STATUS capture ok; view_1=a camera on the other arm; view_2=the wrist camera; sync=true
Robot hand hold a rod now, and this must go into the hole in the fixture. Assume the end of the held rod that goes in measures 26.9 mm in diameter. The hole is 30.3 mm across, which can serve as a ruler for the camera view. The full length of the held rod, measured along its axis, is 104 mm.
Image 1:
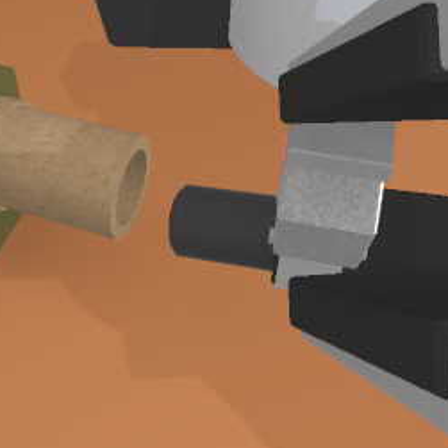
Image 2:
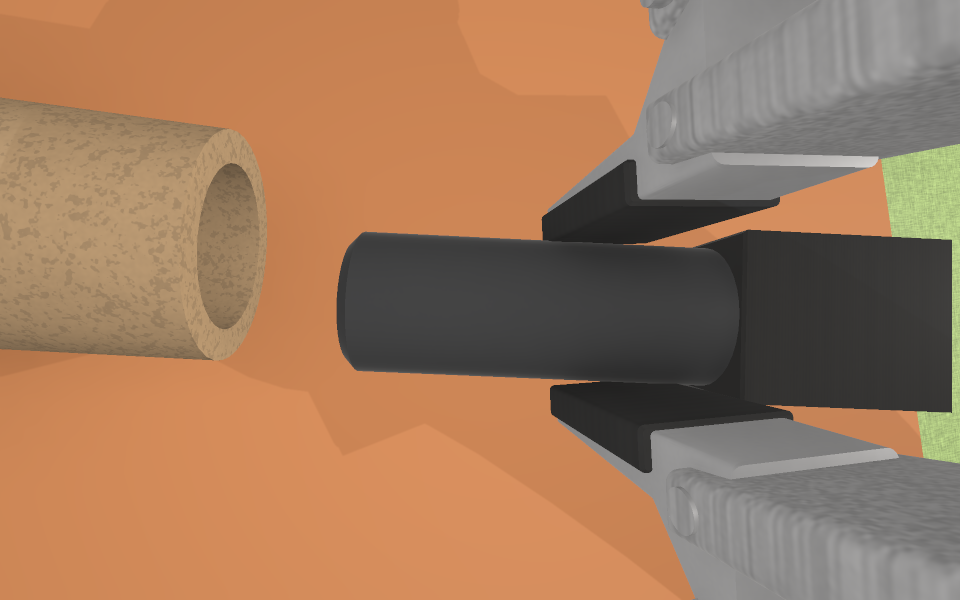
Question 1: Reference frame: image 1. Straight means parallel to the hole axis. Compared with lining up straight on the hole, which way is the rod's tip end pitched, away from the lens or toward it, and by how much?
Away from the lens, 6.1°

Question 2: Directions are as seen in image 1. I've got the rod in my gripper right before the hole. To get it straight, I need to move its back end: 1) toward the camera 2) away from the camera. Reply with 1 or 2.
2

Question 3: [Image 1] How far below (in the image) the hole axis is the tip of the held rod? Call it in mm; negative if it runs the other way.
+6.9

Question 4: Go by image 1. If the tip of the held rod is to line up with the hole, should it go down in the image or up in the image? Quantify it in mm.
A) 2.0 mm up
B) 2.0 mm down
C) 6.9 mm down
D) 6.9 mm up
D

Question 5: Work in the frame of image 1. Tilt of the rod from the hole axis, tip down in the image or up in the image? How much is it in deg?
Down, 6.9 degrees

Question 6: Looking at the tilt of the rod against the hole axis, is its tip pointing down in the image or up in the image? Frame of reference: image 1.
Down

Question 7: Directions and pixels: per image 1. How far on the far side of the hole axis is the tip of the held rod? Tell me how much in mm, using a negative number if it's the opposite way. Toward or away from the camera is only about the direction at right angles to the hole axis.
-4.3

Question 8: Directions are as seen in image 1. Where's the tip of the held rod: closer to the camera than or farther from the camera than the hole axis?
Closer
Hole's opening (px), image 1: x=132, y=187
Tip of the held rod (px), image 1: x=179, y=219
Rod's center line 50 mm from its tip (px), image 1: x=313, y=239
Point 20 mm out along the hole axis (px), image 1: x=180, y=201
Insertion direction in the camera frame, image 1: [-0.94, -0.24, 0.24]
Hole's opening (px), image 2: x=233, y=247
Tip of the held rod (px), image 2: x=353, y=300
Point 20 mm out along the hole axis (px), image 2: x=345, y=258
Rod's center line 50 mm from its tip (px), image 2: x=608, y=312
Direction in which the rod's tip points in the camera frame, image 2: [-1.00, -0.05, -0.02]
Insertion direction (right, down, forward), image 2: [-0.98, -0.08, -0.18]
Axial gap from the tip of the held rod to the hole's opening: 22.2 mm
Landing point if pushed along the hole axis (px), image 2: x=230, y=291
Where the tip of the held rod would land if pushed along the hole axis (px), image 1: x=124, y=204

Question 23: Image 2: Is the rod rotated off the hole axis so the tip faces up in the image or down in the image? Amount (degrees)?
Down, 2.3 degrees
